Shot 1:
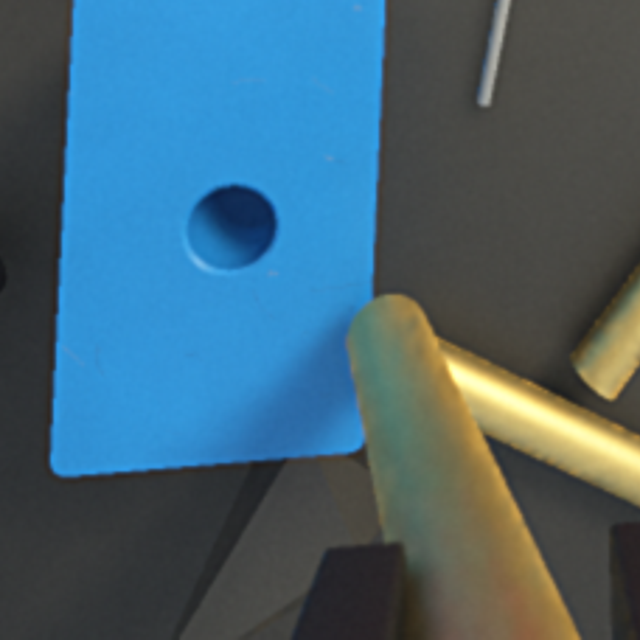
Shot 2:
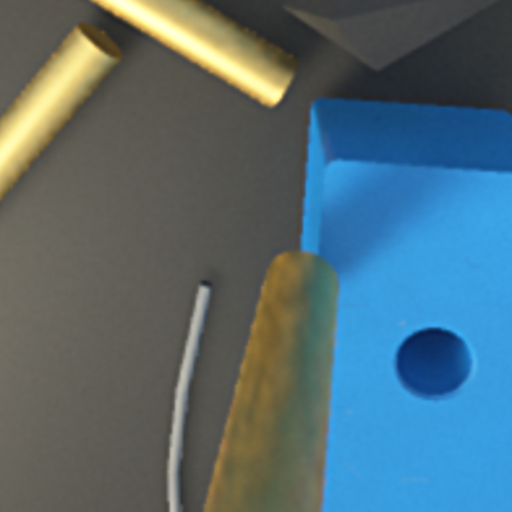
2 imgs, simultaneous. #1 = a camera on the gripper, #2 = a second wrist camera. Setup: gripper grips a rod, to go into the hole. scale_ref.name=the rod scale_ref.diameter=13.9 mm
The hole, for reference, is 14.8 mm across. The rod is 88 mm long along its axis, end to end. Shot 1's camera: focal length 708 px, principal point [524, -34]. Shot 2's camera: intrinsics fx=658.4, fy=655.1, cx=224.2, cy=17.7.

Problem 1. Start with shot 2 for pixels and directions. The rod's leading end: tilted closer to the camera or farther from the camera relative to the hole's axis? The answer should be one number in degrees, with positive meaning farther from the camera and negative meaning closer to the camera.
-2

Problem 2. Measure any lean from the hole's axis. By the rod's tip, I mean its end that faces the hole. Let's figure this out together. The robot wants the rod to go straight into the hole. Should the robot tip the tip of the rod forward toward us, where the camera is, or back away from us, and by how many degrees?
Back away from us, 2 degrees.

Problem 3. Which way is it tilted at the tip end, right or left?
right

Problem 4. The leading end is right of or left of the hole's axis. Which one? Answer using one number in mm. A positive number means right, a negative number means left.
-21

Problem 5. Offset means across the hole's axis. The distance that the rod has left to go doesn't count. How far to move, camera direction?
25 mm away from the camera.

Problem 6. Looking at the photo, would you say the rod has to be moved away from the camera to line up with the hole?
Yes

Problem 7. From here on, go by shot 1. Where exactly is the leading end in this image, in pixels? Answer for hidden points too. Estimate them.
[387, 335]

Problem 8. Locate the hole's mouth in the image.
[231, 229]

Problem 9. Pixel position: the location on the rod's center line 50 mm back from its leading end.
[451, 529]

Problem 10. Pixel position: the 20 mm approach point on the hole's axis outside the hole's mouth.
[201, 278]

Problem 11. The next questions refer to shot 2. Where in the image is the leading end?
[302, 283]

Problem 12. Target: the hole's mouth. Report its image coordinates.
[434, 363]

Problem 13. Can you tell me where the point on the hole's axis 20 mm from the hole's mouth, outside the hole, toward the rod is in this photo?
[463, 441]

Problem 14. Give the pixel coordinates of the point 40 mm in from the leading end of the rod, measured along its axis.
[272, 462]

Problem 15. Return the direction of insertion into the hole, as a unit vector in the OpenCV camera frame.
[0.08, -0.14, 0.99]

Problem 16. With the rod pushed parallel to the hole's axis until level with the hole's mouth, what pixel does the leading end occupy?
[301, 269]

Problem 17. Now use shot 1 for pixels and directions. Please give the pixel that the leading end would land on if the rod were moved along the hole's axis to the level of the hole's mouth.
[387, 321]
